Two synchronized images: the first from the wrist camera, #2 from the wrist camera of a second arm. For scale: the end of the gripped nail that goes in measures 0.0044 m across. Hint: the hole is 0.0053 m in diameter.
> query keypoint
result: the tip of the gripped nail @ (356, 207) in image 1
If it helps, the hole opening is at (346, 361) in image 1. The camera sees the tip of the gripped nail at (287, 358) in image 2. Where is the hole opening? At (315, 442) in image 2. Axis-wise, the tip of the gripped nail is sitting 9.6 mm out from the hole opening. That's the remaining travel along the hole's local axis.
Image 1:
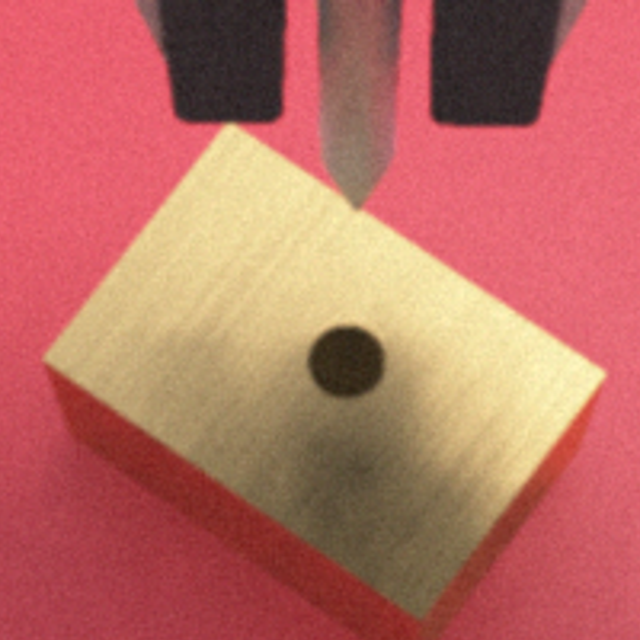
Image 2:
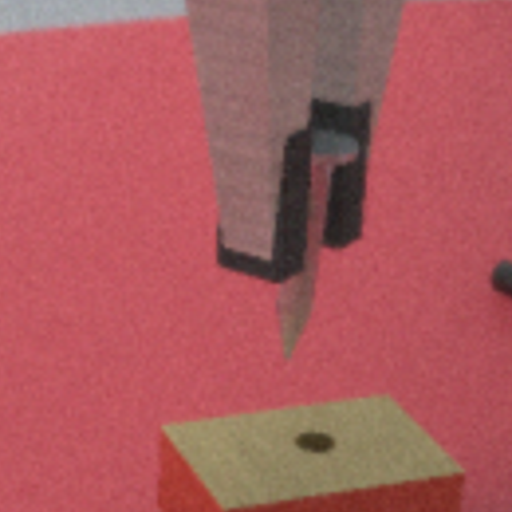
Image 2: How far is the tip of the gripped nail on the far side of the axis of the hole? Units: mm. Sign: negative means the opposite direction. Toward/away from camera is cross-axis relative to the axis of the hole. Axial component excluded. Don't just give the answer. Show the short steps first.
Image 2: bottom at (287, 358), hole at (315, 442)
Image 1: bottom at (356, 207), hole at (346, 361)
Let g be the gap along the axis, d the offset away from image 2's camera, and s the offset to the right in image 2
s ≈ -4.2 mm
In image 2 it looks 9.7 mm out along the axis: 0.88 g + 0.47 d + 0.01 s = 9.7
In image 1 it looks 0.4 mm across the axis (right is positive): 0.87 d + 0.48 s = 0.4
Solving: g = 9.6 mm, d = 2.8 mm
So: 2.8
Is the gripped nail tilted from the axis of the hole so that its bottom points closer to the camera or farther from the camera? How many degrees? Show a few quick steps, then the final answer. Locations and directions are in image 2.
If it were straight, the gripped nail would be seen about 65° from end-on
It's seen about 62° from end-on
Its tail end leans 65 - 62 = 3° closer to the camera, so its bottom points farther from the camera
So: 3° farther
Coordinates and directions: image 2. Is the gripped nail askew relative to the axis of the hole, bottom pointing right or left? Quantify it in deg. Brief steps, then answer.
Bottom at (287, 358)
20 mm back along its center line: (307, 206)
If it were straight, that would be at (296, 202)
The difference has a component of 11.2 px right
At about 8.67 px/mm, that's 11.2 / 8.67 = 1.3 mm
Its tail end leans asin(1.3 / 20) = 4° that way, so its bottom points left
So: 4° left
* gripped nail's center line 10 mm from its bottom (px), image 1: (358, 116)
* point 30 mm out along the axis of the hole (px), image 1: (353, 60)
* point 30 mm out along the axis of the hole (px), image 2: (333, 210)
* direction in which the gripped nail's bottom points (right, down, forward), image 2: [-0.04, 0.82, 0.57]
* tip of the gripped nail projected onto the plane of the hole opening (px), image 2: (282, 428)
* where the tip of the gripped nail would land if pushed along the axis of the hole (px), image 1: (354, 290)
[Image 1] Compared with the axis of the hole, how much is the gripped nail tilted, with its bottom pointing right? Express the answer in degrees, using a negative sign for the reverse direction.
0
